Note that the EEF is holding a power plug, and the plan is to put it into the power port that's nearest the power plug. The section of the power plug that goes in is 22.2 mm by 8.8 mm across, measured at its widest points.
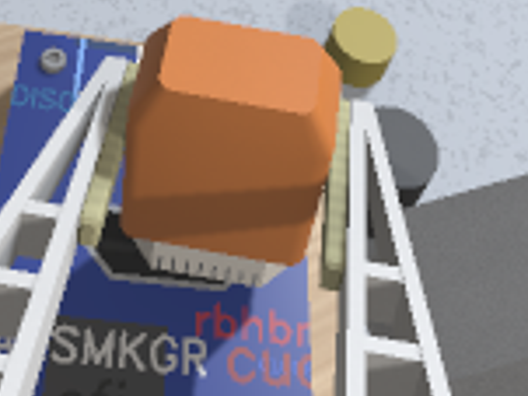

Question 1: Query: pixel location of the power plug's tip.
(210, 247)
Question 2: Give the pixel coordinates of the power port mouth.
(169, 247)
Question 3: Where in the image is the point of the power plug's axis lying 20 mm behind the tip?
(223, 173)
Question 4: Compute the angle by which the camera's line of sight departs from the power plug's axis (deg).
27
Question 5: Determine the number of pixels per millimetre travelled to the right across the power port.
6.9
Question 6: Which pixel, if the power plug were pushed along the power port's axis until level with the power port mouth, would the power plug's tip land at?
(203, 266)
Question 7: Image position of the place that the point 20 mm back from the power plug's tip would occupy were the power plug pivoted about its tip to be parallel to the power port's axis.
(242, 172)
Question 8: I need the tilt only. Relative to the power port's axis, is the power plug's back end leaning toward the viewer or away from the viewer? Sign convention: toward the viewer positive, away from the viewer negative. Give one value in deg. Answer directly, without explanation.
3
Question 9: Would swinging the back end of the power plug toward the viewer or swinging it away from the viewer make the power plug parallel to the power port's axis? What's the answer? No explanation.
Away
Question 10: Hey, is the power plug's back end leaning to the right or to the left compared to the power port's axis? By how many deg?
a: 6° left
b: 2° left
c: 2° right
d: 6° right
a
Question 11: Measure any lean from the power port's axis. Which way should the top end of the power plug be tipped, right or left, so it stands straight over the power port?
It should be tipped right.
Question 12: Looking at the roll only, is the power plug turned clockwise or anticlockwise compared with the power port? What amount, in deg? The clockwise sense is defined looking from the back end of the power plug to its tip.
8° clockwise
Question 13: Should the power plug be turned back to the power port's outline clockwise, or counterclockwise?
counterclockwise
